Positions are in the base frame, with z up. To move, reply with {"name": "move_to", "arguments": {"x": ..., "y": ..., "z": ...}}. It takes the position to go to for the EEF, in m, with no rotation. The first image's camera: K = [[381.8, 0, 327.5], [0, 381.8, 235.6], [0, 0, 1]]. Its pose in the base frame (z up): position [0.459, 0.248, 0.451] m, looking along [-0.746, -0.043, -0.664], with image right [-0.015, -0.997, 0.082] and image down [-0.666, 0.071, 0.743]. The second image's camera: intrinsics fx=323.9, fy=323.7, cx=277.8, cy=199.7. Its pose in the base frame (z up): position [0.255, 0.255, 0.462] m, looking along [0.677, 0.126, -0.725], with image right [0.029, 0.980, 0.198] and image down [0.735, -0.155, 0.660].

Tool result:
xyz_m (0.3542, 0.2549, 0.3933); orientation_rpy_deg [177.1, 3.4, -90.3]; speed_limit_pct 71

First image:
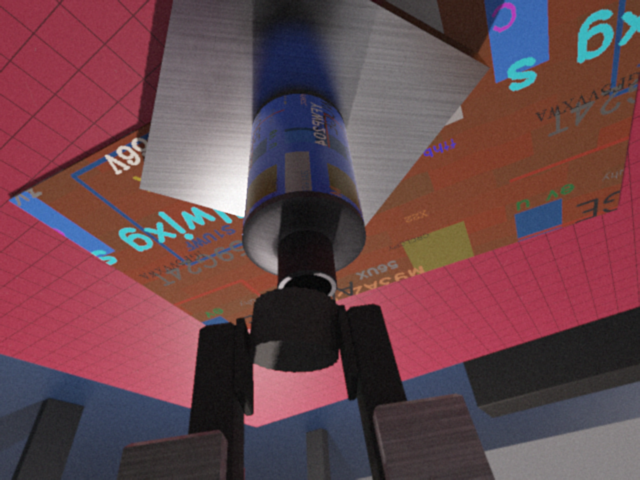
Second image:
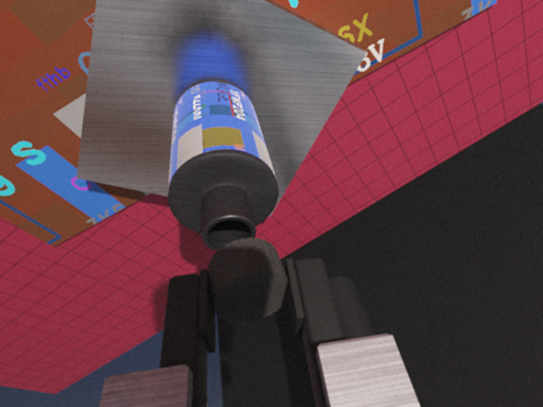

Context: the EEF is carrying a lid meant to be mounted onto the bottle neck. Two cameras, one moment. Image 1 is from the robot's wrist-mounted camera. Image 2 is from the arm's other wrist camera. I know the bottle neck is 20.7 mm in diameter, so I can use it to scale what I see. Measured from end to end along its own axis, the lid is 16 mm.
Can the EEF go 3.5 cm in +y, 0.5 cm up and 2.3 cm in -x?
{"name": "move_to", "arguments": {"x": 0.3312, "y": 0.2899, "z": 0.3983}}
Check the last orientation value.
[177.1, 3.4, -90.3]
